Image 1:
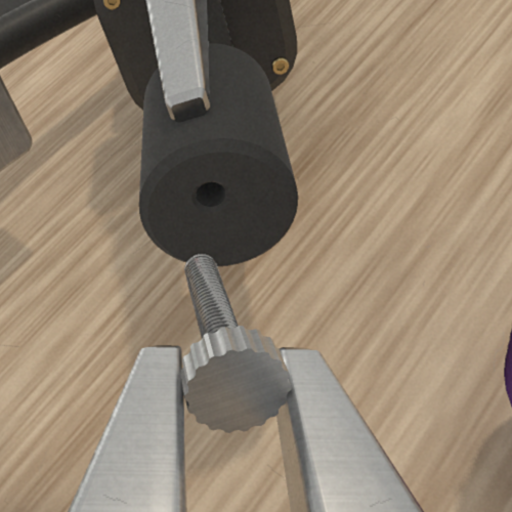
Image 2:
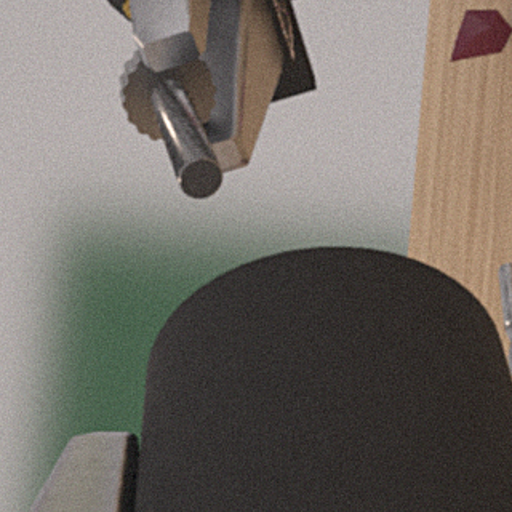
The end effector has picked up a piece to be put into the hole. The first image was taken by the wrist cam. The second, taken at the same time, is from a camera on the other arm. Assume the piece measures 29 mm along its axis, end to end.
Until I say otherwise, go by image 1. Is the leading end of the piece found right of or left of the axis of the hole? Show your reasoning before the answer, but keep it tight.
Tip at (200, 268), hole at (211, 196)
Gap along the axis ≈ 26.8 mm
Pushed straight in, it lands at (194, 168)
Its miss has a component of 14.6 px left
Scale that way ≈ 5.45 px/mm
Offset = 14.6 / 5.45 = 2.7 mm
Answer: left
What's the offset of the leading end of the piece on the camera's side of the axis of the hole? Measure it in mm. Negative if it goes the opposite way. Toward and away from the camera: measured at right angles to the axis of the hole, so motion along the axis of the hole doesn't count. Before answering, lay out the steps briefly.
Image 1: tip at (200, 268), hole at (211, 196)
Image 2: tip at (200, 179), hole at (275, 368)
Let g be the gap along the axis, d the offset away from image 1's camera, and s the offset to the right in image 1
s ≈ -2.7 mm
In image 1 it looks 10.4 mm out along the axis: 0.59 g + 0.81 d + 0.02 s = 10.4
In image 2 it looks -6.9 mm across the axis (right is positive): 0.99 d + 0.14 s = -6.9
Solving: g = 26.8 mm, d = -6.6 mm
Answer: +6.6
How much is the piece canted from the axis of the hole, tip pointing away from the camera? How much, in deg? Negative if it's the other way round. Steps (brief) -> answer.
If it were straight, the piece would be seen about 42° from end-on
It's seen about 30° from end-on
Its rear end leans 42 - 30 = 12° toward the camera, so its tip points away from the camera
Answer: +12
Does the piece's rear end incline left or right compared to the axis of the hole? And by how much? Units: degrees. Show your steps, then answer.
Tip at (200, 268)
20 mm back along its center line: (224, 346)
If it were straight, that would be at (206, 373)
The difference has a component of 19.6 px right
At about 8.04 px/mm, that's 19.6 / 8.04 = 2.4 mm
Its rear end leans asin(2.4 / 20) = 7° that way, so its tip points left
Answer: right, 7 degrees
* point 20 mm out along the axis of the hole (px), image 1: (217, 268)
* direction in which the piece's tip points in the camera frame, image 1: [-0.10, -0.49, 0.86]
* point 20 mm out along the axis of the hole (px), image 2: (268, 228)
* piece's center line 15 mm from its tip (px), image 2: (180, 125)
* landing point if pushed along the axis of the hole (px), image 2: (194, 357)
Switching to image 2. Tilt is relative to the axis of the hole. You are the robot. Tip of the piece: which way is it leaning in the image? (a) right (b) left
a
